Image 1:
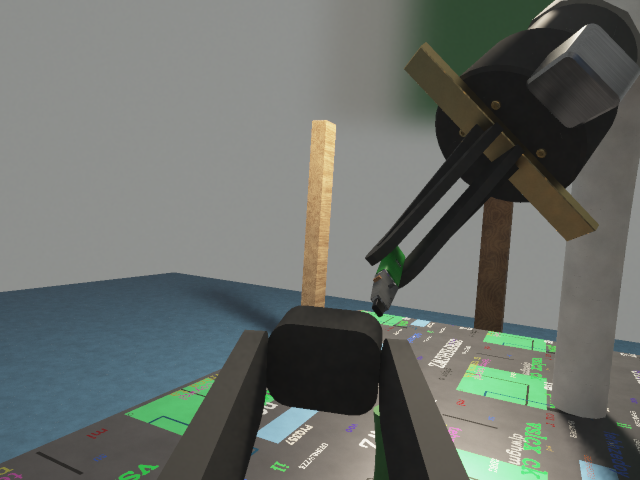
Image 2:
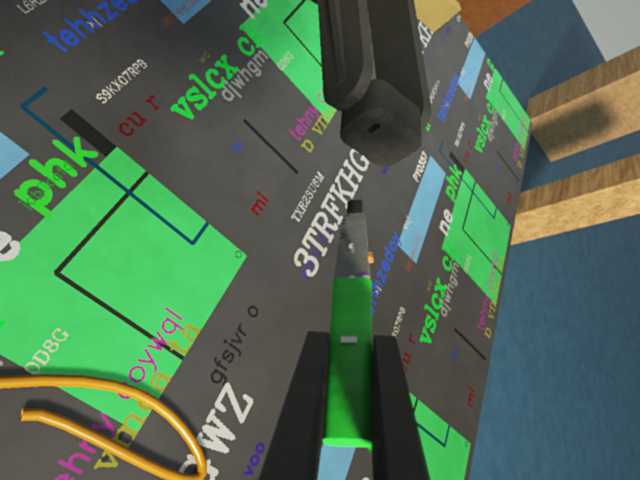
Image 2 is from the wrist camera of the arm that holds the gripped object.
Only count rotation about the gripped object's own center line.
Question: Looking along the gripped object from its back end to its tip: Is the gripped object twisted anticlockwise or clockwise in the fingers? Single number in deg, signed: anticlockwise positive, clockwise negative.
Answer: +9
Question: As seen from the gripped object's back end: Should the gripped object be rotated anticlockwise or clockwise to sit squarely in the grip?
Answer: Clockwise
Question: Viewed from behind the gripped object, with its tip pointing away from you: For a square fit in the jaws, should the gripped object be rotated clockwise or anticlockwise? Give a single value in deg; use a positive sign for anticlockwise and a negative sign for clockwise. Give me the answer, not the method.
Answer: -9
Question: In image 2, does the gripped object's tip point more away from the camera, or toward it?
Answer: Away
